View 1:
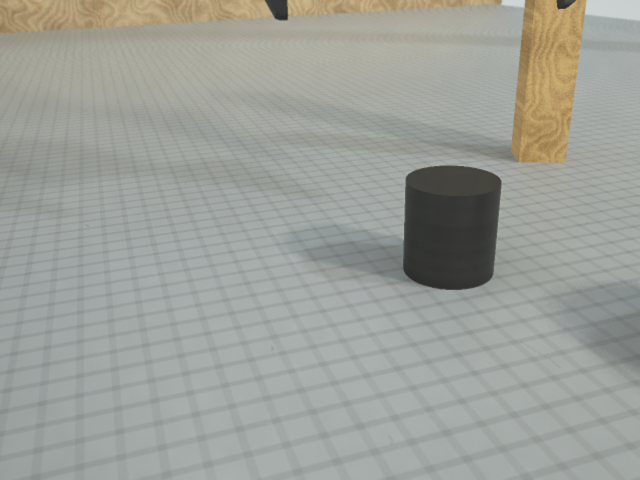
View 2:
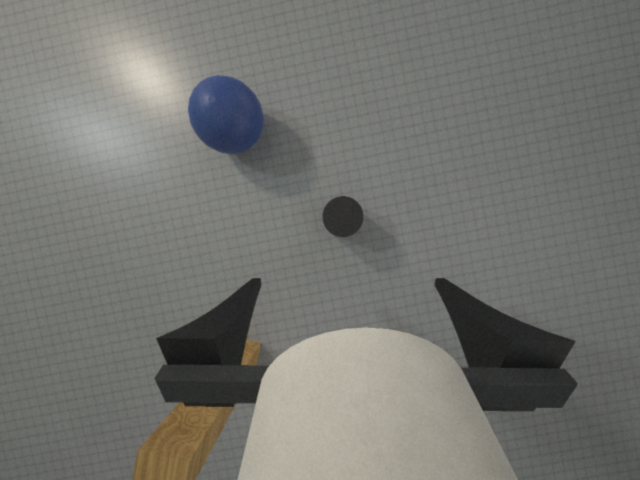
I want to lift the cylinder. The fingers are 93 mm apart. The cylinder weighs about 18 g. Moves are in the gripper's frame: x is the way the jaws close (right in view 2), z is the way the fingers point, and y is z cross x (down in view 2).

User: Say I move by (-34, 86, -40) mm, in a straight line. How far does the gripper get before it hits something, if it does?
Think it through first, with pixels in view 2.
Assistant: Path of the gripper's tip: (347, 281) to (286, 451)
Height above the table: 77 mm to 77 mm
After 36 mm, a finger hits the tall wooden block at (169, 457).
Answer: About 36 mm

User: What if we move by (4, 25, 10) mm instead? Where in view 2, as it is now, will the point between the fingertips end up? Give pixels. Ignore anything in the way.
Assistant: (350, 304)

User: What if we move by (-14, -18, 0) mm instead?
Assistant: (319, 252)
